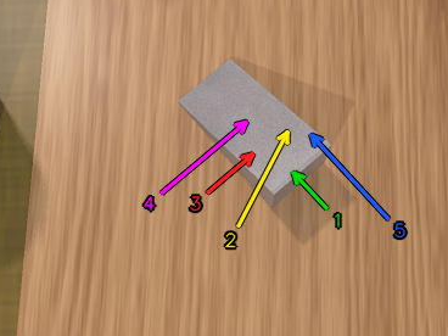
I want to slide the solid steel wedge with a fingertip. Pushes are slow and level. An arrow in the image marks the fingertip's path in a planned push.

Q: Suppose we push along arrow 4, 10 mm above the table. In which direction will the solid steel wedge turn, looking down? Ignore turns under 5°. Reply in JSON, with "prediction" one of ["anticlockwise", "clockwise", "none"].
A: {"prediction": "clockwise"}
